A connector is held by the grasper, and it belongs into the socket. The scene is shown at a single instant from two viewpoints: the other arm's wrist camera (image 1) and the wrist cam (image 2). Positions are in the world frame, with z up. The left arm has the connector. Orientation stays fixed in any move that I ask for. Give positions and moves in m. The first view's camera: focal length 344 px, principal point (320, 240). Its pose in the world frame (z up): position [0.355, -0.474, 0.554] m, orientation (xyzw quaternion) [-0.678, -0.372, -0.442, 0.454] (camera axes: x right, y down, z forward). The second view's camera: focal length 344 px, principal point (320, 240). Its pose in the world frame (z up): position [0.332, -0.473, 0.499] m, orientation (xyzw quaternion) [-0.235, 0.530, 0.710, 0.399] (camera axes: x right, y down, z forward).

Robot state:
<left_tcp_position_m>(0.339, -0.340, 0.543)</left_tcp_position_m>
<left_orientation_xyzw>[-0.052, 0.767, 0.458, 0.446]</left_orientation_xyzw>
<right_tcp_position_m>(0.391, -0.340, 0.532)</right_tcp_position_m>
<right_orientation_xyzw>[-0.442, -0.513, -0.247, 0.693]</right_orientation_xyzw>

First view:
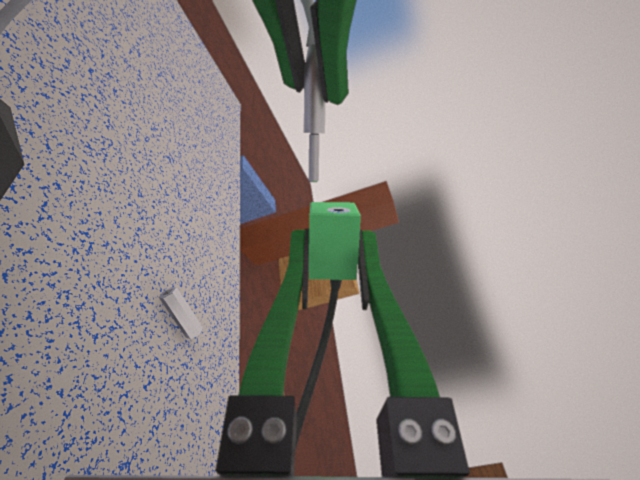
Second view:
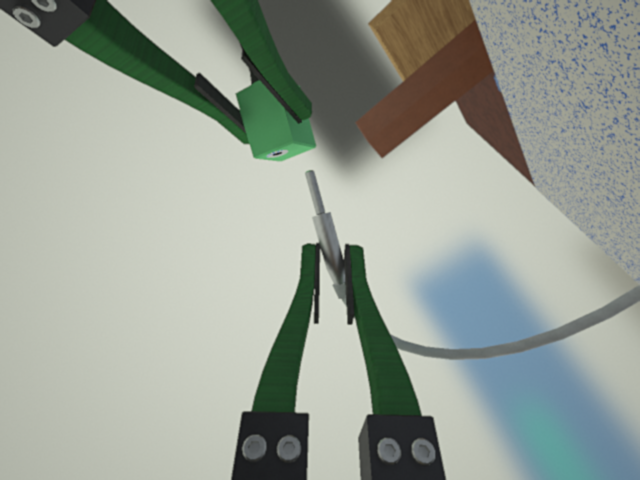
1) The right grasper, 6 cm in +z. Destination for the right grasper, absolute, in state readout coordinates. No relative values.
(0.391, -0.340, 0.592)
